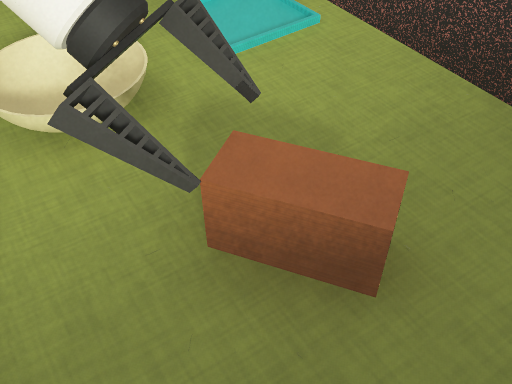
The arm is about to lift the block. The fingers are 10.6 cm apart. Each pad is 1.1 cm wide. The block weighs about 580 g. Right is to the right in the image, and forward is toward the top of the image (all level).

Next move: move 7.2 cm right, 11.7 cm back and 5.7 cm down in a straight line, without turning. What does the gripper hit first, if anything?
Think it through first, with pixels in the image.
Path of the gripper's tip: (228, 138) to (335, 316)
Height above the table: 8.9 cm to 3.2 cm
After 4.8 cm, a finger hits the block at (280, 150).
Answer: The block
